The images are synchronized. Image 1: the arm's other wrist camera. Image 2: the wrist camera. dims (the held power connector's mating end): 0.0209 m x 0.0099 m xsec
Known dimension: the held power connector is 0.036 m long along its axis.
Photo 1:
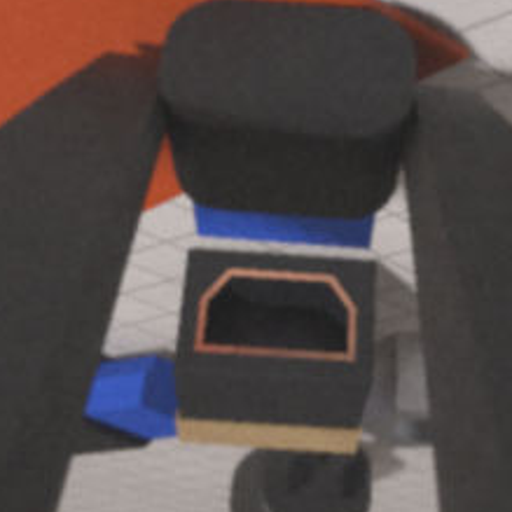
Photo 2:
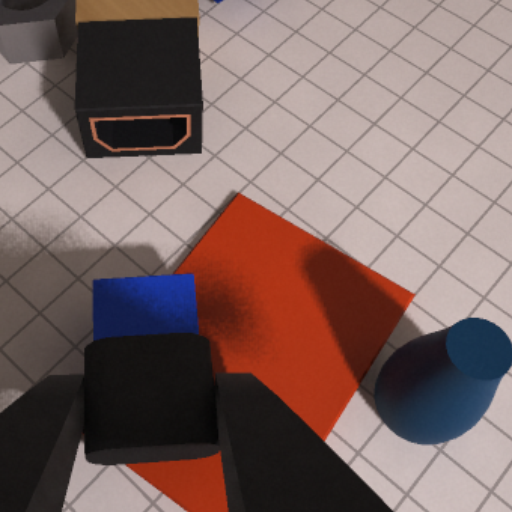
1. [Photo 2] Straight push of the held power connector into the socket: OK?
Yes. It's lined up and straight, so slide it straight in.
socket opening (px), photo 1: (277, 313)
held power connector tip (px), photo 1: (287, 204)
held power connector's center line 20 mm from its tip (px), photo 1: (287, 133)
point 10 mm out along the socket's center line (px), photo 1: (279, 290)
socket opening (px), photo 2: (141, 133)
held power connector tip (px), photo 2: (144, 286)
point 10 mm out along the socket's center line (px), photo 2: (142, 167)
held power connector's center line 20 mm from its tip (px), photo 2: (148, 376)
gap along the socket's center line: 40.8 mm
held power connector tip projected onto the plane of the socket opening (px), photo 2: (141, 133)
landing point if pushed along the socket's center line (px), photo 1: (278, 313)
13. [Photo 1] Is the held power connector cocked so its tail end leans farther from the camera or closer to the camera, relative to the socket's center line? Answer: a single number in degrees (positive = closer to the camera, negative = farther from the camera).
1
